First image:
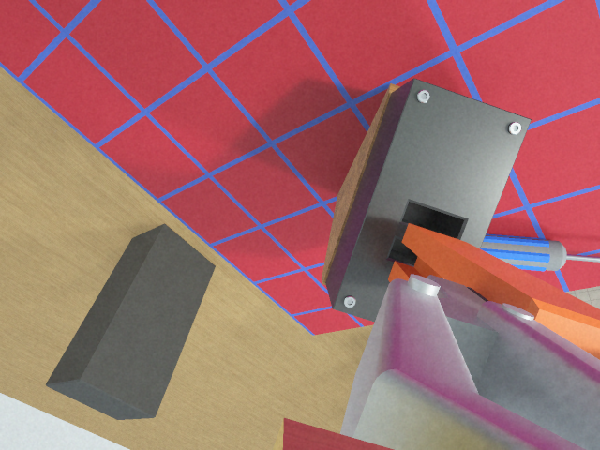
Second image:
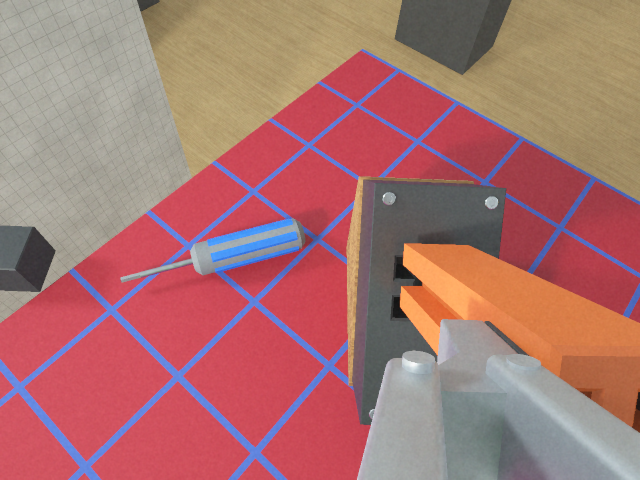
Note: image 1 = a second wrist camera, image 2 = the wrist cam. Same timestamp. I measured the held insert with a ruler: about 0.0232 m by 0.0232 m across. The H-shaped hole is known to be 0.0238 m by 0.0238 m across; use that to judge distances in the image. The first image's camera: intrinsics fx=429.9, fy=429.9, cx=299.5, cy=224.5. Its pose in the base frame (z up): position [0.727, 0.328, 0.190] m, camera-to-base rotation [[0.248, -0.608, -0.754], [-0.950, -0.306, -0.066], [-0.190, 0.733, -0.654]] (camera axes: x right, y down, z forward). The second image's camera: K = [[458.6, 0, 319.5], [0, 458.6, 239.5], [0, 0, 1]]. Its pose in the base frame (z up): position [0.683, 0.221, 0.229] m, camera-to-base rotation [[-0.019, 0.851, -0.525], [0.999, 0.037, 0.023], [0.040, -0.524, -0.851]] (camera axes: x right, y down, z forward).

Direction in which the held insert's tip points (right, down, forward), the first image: [0.03, -0.14, 0.99]
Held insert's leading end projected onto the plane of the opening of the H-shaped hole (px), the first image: (420, 256)
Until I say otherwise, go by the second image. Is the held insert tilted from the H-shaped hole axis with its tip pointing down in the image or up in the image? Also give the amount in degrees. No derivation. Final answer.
0 deg
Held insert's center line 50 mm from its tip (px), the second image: (493, 322)
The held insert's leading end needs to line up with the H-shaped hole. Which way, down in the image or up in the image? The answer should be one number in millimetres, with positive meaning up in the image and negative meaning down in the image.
-7.3
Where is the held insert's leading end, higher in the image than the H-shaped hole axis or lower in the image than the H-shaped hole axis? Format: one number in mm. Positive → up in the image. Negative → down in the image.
7.3
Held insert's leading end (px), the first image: (426, 260)
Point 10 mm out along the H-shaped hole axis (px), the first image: (435, 244)
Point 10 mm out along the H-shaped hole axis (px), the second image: (433, 297)
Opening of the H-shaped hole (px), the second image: (426, 289)
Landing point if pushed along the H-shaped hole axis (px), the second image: (427, 270)
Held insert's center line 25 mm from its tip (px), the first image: (445, 277)
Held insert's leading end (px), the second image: (432, 275)
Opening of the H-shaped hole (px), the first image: (427, 239)
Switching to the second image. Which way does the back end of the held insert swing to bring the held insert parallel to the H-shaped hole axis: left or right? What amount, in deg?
Left, 3 deg
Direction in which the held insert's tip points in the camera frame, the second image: [-0.07, -0.16, 0.98]
